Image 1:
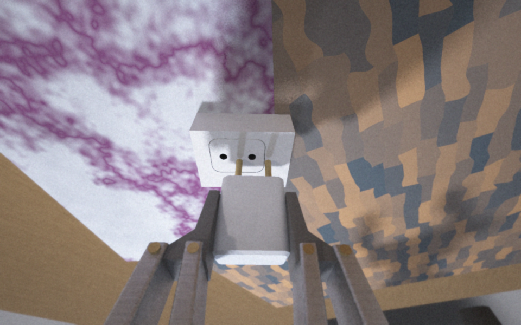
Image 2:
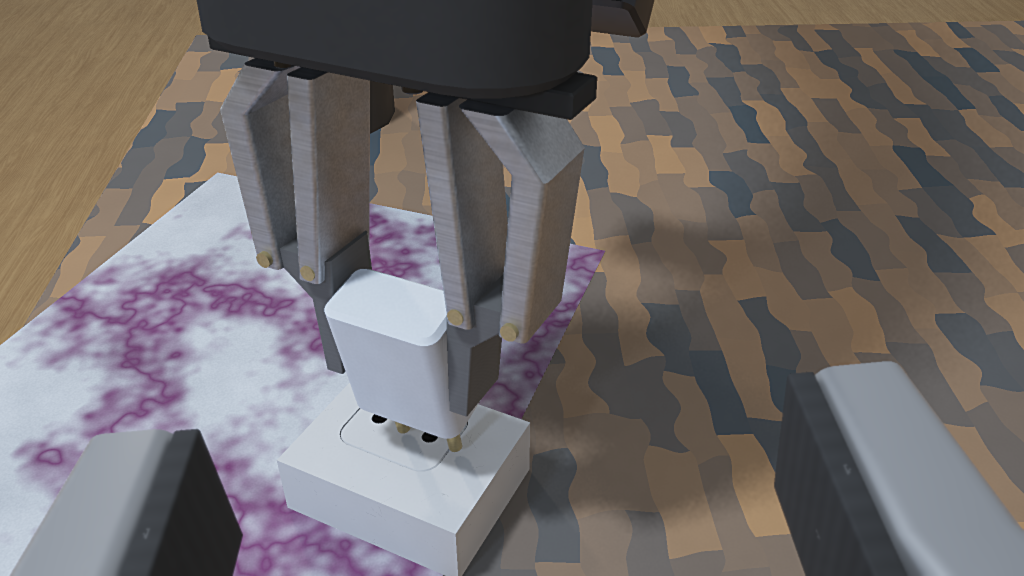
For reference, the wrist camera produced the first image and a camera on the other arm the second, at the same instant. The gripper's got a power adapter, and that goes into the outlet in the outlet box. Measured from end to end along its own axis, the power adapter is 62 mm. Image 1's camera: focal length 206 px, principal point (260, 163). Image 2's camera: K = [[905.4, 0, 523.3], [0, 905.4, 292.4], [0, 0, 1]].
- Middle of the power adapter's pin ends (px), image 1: (253, 160)
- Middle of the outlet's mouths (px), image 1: (237, 156)
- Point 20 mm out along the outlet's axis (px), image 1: (236, 178)
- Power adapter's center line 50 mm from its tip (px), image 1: (251, 235)
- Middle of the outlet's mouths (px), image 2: (404, 427)
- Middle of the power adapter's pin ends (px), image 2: (429, 438)
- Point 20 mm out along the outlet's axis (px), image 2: (399, 381)
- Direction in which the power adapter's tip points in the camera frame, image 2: [0.09, 0.70, 0.71]
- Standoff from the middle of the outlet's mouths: 1.7 mm
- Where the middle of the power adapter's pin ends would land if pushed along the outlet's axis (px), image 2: (429, 441)
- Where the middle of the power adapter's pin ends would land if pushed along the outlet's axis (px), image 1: (253, 159)
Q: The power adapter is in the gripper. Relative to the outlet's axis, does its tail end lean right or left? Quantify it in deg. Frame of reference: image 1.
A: Left, 1 deg
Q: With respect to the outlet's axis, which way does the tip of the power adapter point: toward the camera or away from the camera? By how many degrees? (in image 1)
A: Toward, 10 deg
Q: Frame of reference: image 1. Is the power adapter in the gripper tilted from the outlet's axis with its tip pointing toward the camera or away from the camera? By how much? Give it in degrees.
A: Toward, 10 deg
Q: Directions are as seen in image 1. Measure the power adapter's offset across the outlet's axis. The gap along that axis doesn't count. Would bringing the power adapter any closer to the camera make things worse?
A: No
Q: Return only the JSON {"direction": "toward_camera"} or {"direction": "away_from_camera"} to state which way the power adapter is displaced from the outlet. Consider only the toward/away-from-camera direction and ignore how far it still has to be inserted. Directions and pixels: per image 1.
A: {"direction": "away_from_camera"}
